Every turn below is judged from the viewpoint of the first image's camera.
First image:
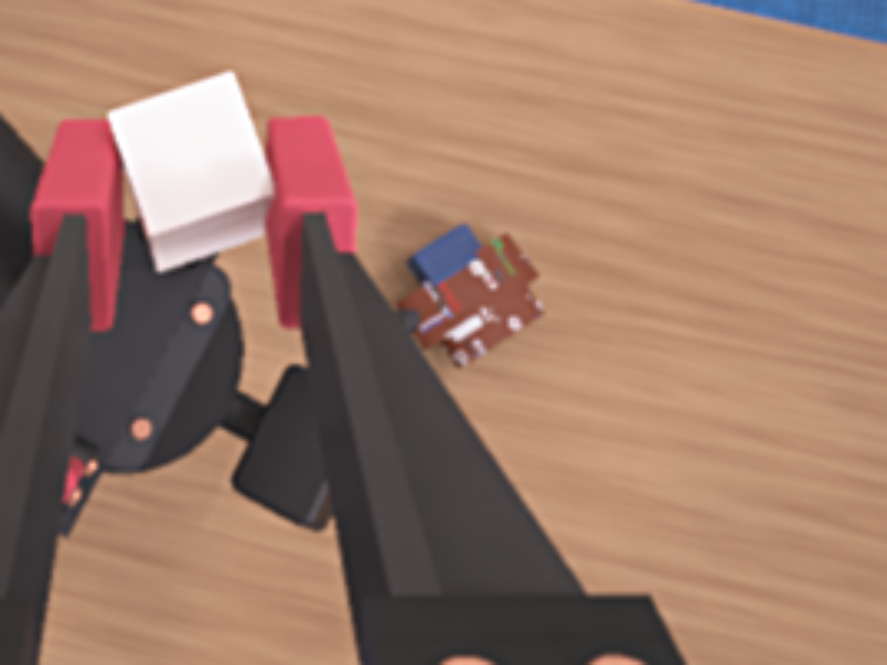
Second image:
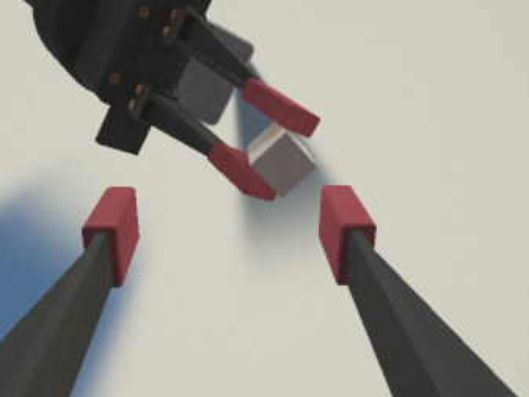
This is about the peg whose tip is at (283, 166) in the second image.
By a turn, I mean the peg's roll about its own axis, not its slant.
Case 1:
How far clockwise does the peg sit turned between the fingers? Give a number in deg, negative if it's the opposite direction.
-19
